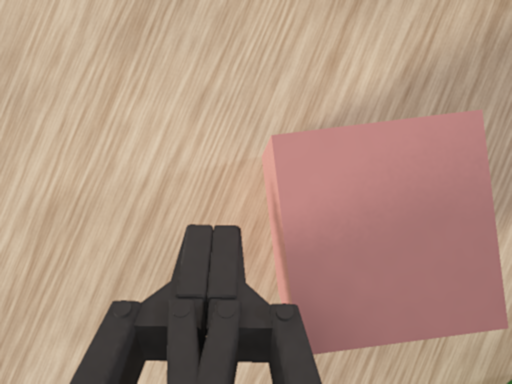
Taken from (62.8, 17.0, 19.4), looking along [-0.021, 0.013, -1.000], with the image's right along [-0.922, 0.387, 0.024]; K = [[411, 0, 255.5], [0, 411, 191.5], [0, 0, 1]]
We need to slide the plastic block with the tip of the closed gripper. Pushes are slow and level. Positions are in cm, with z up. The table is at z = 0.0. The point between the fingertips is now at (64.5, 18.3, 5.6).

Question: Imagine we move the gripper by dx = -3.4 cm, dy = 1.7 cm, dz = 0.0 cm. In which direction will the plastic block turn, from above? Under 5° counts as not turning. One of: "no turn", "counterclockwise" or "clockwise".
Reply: counterclockwise

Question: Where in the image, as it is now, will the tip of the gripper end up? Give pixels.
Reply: (326, 254)

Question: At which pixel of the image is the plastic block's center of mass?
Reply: (356, 222)

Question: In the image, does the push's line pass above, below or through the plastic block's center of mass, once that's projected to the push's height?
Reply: Below it

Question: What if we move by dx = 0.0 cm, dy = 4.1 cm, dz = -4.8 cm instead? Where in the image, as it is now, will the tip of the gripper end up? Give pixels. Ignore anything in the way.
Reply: (258, 316)

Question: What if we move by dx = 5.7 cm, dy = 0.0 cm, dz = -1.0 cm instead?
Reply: (67, 306)

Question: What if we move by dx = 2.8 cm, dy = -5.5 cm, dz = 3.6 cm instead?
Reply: (10, 104)

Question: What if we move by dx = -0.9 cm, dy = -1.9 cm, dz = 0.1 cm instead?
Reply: (217, 183)

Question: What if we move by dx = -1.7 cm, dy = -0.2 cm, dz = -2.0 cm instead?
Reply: (258, 218)

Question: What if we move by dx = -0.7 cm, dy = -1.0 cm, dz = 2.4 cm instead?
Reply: (218, 216)

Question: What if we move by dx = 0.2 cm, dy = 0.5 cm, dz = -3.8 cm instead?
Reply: (222, 247)
